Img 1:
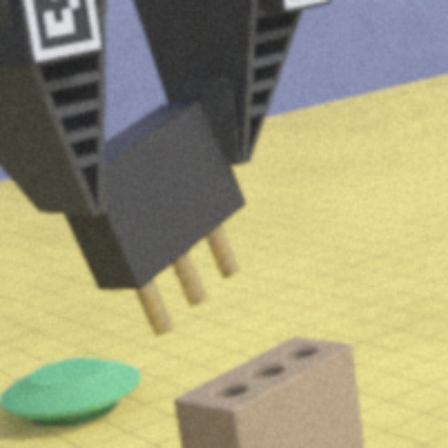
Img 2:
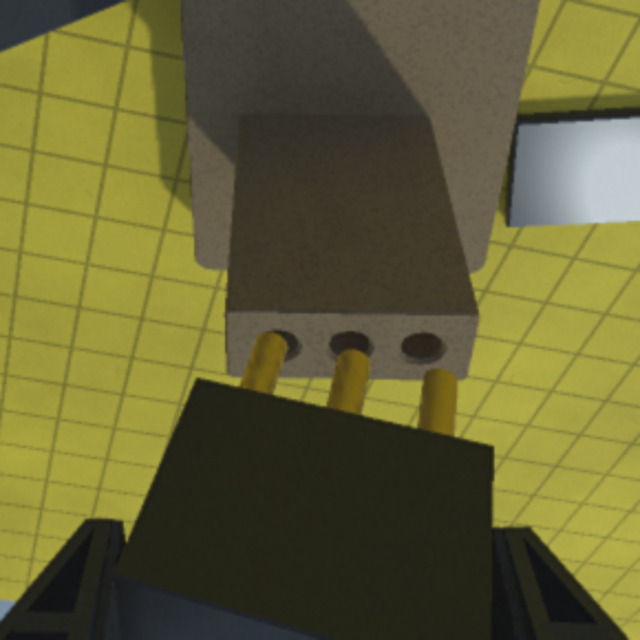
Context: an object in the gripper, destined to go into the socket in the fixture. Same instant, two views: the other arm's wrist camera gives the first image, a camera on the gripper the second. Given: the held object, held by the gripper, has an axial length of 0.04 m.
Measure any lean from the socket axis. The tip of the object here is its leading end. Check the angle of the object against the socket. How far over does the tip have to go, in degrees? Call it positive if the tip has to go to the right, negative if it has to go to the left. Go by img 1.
-13.4°

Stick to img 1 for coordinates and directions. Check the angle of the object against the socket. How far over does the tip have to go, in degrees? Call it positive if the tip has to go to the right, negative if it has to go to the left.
-13.4°

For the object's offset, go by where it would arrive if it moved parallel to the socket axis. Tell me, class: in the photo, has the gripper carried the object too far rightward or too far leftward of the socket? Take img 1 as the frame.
It has carried it too far leftward.

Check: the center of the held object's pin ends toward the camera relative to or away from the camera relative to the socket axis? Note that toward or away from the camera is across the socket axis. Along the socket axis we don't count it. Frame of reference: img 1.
Away

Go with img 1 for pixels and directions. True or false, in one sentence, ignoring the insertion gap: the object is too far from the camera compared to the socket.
True, it is too far from the camera.

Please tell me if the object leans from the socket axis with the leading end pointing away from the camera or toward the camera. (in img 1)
Away

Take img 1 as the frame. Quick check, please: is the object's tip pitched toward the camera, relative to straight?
No
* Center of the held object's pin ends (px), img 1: (198, 300)
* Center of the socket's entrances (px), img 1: (265, 370)
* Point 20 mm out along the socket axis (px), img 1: (253, 281)
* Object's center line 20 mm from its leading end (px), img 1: (163, 220)
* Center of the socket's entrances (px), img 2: (349, 347)
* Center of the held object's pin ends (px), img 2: (354, 362)
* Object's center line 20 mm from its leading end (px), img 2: (327, 489)
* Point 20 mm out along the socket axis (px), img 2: (359, 462)
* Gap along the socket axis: 14.7 mm
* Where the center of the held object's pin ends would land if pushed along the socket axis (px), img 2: (347, 281)
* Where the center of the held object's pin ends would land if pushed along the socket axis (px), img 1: (208, 363)
